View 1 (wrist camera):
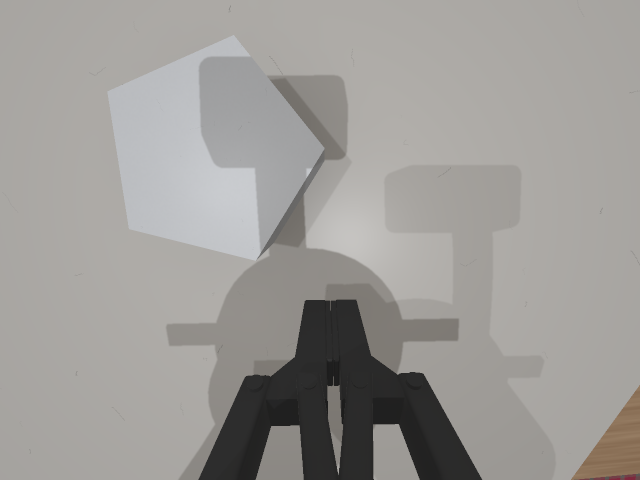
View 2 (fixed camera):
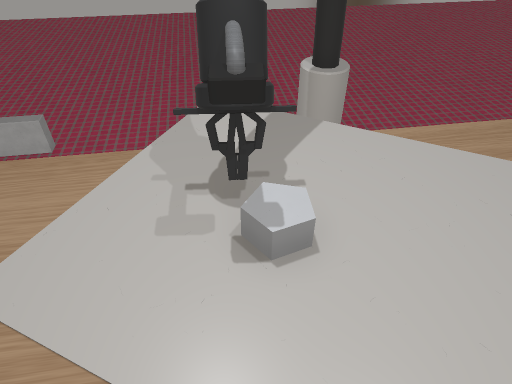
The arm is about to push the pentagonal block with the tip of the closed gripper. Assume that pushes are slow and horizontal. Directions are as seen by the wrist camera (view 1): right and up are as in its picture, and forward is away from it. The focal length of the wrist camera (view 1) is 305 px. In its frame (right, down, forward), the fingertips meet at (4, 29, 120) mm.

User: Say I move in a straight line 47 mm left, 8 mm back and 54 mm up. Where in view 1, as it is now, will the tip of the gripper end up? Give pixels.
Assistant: (205, 170)

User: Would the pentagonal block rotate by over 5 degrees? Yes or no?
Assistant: Yes

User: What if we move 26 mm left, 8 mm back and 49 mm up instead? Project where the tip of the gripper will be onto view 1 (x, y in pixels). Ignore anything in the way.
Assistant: (260, 185)

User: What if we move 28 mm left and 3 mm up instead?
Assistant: (259, 305)
